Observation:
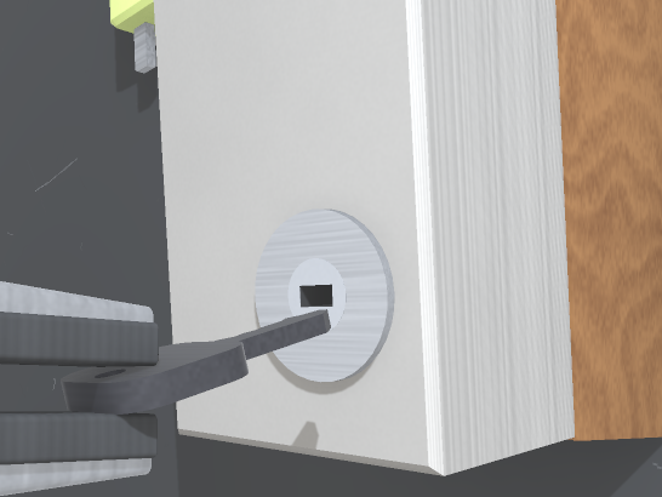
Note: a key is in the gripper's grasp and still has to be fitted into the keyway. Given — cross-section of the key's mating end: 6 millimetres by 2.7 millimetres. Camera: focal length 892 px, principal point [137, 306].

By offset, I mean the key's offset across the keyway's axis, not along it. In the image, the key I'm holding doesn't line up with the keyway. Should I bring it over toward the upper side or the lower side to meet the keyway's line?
upper

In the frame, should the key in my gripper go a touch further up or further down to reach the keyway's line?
up

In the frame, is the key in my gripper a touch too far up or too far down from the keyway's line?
down

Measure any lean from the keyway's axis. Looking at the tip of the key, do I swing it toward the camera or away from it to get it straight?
Away

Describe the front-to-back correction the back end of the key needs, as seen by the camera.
Leaning toward the camera

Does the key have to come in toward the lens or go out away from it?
out

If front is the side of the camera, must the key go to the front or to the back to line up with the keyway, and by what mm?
To the back, 11 mm.

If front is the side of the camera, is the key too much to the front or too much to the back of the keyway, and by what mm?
Too much to the front, 11 mm.

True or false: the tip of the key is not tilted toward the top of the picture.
False

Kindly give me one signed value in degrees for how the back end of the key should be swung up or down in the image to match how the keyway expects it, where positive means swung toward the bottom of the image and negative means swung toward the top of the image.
-9.2°
